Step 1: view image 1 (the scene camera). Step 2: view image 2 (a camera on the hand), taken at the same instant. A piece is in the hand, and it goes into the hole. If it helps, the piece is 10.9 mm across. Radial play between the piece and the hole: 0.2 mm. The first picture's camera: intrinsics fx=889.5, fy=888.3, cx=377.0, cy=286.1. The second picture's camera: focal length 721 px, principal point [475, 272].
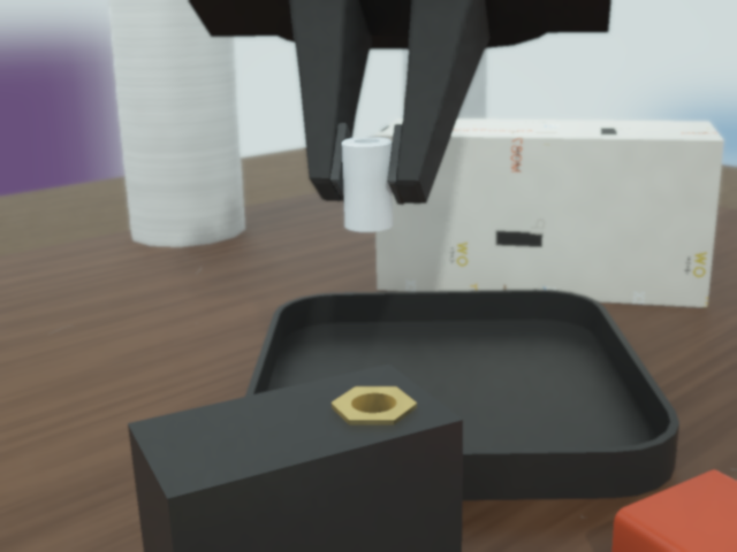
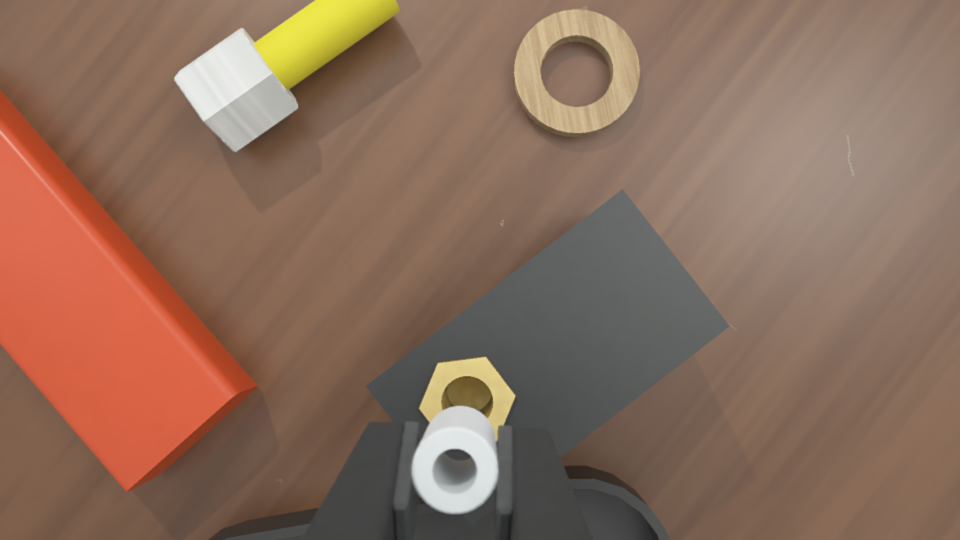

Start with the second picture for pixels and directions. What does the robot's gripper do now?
It's lined up and straight, so slide it straight in.
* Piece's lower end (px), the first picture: [368, 225]
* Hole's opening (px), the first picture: [373, 402]
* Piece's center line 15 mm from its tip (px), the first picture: [367, 160]
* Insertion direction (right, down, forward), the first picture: [0.02, 0.95, 0.32]
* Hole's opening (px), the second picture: [467, 402]
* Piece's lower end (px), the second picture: [460, 441]
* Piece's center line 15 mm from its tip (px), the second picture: [456, 463]
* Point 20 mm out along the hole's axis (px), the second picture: [464, 416]
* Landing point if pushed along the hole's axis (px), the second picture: [467, 402]
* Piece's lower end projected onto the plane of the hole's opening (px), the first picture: [373, 402]
